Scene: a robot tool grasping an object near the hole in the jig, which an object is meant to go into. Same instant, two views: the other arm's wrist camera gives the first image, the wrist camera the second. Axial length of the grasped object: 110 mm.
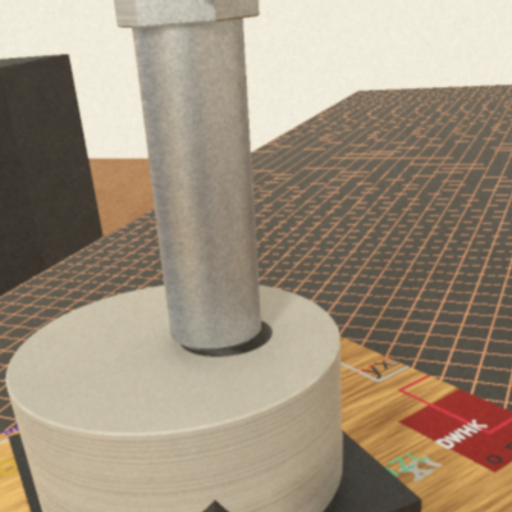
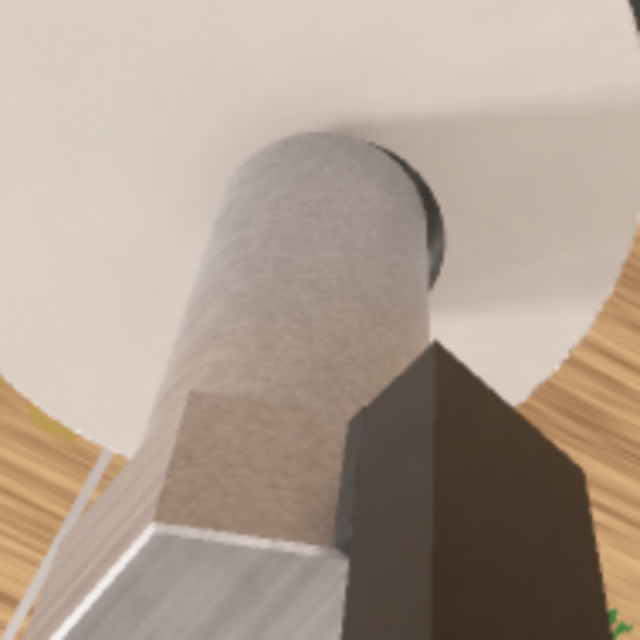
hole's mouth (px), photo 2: (338, 240)
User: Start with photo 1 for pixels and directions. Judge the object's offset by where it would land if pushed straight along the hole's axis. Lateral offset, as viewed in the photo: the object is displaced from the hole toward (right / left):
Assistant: Left
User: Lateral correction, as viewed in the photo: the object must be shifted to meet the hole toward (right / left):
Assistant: Right
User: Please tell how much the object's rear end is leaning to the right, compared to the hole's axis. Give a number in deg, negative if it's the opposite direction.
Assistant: 1.1
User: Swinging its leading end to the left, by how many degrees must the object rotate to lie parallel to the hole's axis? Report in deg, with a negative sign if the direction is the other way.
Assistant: -1.1
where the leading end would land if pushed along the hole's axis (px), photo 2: (322, 225)
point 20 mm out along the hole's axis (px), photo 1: (219, 275)
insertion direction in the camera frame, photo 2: [0.00, -0.26, 0.97]
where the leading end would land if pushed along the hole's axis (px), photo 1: (216, 337)
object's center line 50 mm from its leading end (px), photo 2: (298, 386)
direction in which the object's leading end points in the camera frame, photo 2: [-0.01, -0.27, 0.96]
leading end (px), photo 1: (216, 333)
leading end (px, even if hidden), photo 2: (322, 228)
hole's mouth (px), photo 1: (226, 335)
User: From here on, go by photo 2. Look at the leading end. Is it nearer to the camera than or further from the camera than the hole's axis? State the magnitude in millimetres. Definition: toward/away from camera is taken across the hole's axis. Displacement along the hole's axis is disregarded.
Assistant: nearer, 1.8 mm
